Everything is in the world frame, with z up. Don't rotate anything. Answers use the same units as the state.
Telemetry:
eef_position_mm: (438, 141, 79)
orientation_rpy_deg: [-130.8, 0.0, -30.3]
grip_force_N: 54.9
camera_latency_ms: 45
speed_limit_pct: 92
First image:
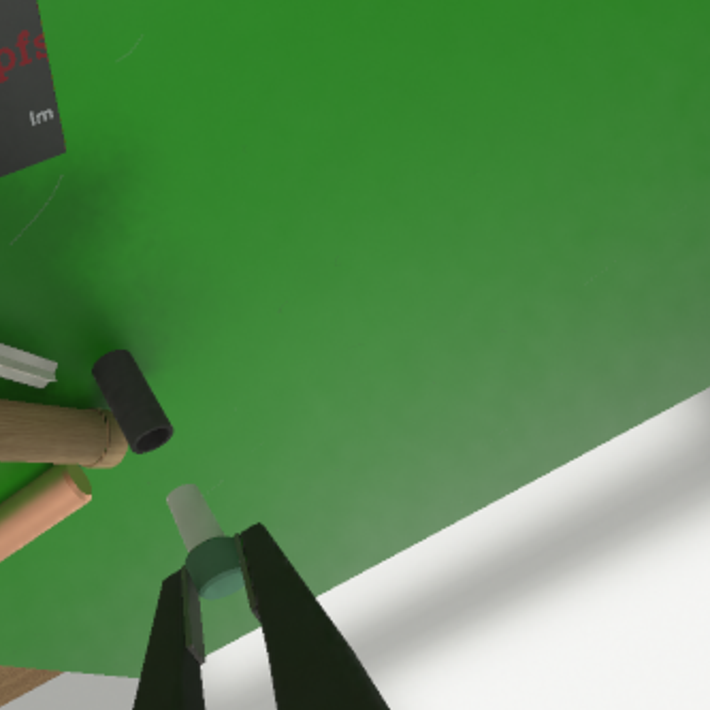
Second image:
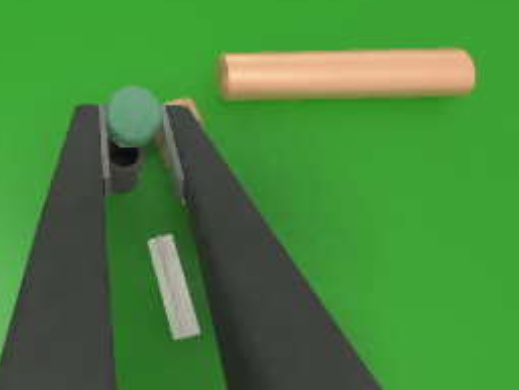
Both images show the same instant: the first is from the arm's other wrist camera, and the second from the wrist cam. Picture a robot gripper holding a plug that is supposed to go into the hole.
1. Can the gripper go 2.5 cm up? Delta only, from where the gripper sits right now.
(0, 0, 25)
